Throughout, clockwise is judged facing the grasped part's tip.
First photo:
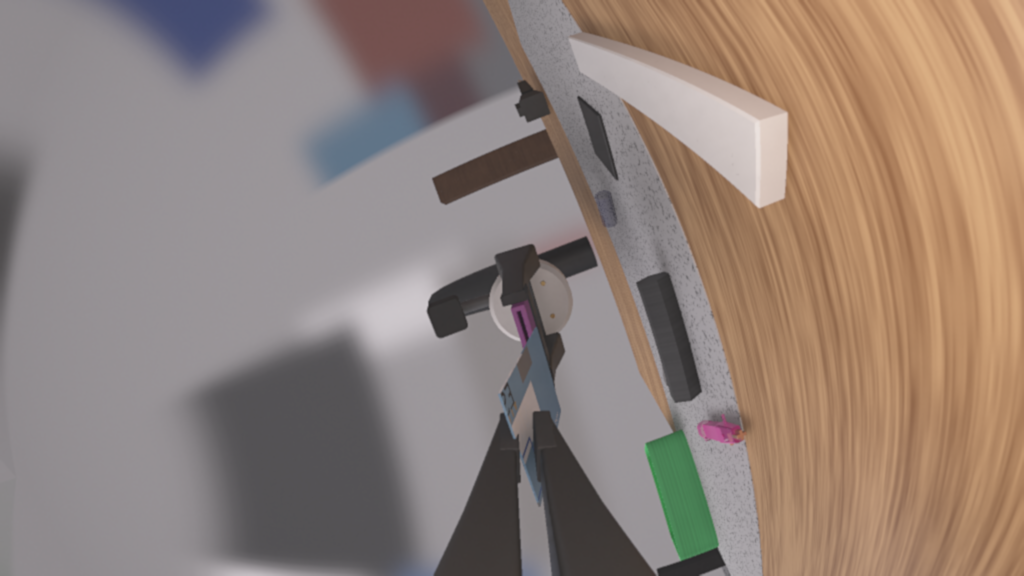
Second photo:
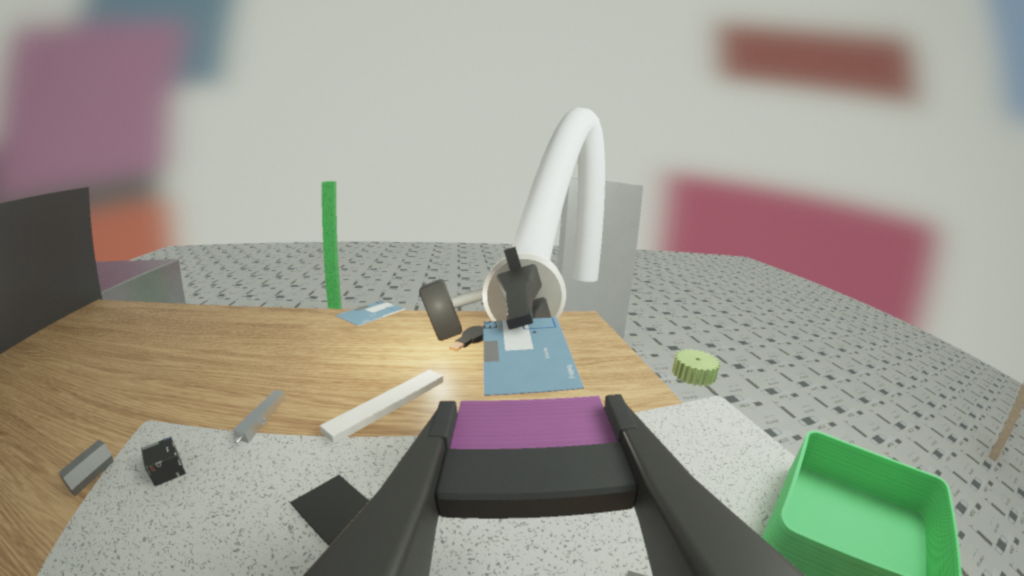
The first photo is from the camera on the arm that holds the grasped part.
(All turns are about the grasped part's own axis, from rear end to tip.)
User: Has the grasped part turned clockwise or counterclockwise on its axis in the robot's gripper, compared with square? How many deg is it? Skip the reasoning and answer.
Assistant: Clockwise, 15°
